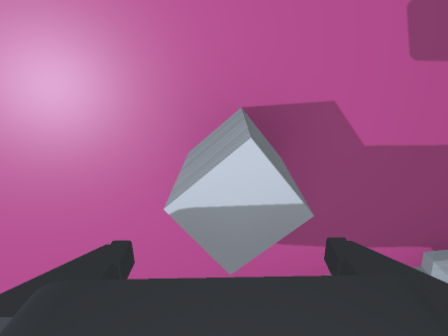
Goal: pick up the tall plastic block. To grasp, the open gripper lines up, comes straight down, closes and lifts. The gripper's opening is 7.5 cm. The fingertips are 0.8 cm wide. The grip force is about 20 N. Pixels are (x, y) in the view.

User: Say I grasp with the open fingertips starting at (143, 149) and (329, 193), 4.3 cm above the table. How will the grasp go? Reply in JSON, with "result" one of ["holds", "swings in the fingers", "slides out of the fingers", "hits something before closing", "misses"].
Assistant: {"result": "holds"}
